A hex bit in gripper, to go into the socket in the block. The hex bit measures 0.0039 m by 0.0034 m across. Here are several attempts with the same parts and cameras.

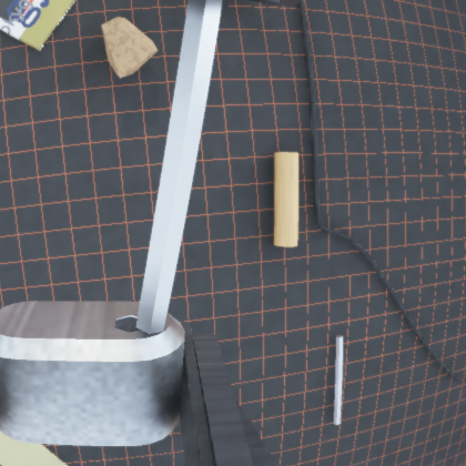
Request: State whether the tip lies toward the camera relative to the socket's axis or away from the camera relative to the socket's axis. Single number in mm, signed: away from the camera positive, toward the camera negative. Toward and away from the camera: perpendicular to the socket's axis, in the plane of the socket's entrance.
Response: -2
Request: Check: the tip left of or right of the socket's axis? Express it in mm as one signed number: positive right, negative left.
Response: +2
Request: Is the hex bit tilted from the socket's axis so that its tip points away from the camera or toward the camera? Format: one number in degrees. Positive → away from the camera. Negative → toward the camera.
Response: +2
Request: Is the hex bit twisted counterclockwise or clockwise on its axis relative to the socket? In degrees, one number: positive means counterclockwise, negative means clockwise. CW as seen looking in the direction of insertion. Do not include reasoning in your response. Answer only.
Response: -4
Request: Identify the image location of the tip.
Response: (149, 326)
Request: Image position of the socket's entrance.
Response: (130, 323)

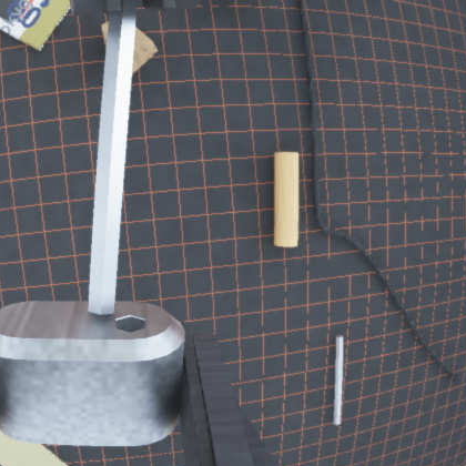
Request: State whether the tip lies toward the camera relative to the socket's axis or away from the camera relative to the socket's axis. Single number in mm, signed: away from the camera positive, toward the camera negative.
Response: +3
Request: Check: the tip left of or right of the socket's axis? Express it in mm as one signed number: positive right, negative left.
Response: -4
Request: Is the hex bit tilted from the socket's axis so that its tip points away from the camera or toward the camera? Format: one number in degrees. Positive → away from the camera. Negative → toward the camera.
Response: -9
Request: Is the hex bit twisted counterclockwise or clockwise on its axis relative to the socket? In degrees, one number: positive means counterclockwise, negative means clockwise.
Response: +2
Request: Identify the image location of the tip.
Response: (101, 311)
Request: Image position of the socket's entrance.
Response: (130, 323)

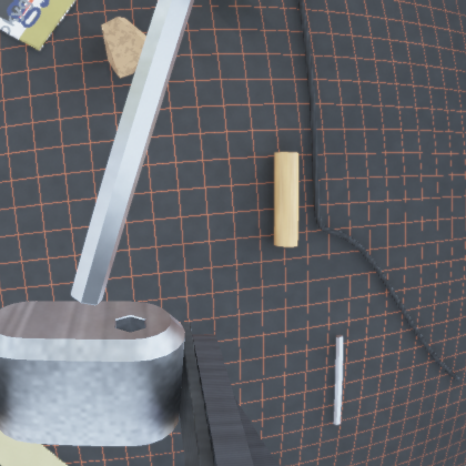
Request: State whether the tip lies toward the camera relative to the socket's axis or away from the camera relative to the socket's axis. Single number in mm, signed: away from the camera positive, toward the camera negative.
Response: -2
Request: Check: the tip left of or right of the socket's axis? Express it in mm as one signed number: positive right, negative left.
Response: -5
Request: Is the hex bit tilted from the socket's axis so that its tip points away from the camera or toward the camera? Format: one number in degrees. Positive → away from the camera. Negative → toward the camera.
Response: -4
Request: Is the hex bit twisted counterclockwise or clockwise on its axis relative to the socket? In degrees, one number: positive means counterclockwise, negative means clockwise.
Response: -15
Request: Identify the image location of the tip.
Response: (86, 299)
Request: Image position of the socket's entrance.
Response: (130, 323)

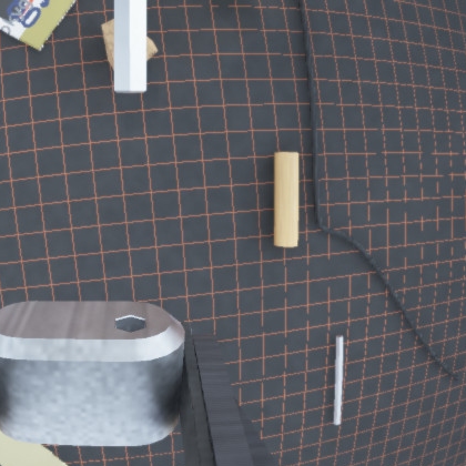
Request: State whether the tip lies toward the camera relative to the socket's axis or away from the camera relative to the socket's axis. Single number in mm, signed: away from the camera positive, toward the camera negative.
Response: 0
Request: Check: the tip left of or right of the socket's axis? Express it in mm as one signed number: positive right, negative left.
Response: 0
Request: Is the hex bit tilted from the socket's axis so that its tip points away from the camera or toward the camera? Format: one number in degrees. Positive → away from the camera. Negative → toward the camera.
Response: 0
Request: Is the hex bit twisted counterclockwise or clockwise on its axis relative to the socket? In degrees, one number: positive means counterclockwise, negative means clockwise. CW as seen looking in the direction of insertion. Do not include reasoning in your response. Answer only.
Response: 0
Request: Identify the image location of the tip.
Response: (130, 92)
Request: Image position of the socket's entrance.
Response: (130, 323)
